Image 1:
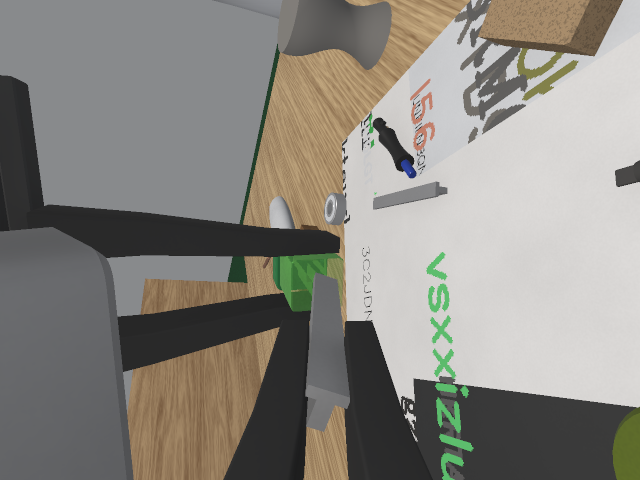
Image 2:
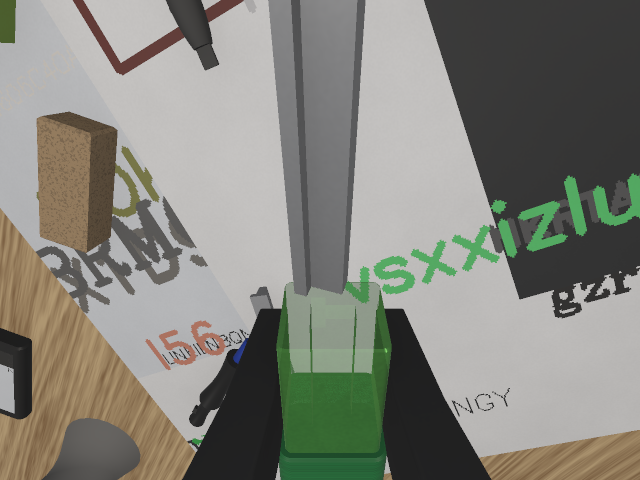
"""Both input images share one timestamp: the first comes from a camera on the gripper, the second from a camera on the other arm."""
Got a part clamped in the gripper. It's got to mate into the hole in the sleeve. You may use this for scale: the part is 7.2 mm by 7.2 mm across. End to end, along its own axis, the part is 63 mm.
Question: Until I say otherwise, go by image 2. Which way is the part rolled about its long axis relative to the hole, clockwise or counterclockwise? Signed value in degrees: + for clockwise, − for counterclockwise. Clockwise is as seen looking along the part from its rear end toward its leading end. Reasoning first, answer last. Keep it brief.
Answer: Across its leading end, its midline runs from (302, 276) to (344, 287)
Matched to the hole, that would run from (301, 281) to (345, 281)
So it's rolled about 18° clockwise
=> +18
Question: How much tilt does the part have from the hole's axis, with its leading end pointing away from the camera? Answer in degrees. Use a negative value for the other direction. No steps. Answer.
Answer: +14
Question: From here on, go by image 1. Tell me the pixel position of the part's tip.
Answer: (322, 286)
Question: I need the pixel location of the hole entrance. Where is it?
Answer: (317, 285)
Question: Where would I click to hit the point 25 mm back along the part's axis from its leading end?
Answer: (322, 317)
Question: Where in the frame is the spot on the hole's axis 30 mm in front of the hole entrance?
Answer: (344, 320)
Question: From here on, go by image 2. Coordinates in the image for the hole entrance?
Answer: (333, 311)
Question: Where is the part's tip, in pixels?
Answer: (323, 281)
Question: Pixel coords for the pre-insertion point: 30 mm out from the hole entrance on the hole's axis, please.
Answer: (335, 133)
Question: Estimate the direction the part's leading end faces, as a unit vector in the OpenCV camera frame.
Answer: [0.00, 0.70, 0.71]
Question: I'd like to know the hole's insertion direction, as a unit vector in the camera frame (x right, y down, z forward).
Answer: [0.00, 0.85, 0.52]
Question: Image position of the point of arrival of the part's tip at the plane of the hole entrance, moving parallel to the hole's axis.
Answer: (323, 311)
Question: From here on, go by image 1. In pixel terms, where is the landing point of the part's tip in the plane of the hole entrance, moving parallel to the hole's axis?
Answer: (318, 280)
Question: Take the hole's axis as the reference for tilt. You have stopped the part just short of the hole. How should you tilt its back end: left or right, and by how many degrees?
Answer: Right, 14°
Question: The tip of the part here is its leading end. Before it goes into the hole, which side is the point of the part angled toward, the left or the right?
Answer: It's angled toward the right.
